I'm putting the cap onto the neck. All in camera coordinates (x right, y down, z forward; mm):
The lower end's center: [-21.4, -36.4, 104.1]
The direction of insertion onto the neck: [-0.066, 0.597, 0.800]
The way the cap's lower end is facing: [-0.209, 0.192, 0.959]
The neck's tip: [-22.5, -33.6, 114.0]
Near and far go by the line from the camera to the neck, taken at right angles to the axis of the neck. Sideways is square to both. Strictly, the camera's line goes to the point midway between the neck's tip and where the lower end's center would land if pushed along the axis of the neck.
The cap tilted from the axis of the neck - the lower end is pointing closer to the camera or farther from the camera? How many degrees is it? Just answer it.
26° farther
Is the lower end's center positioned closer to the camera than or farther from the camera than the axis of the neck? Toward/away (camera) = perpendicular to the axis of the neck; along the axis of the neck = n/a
Closer
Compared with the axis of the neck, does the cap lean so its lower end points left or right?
Left
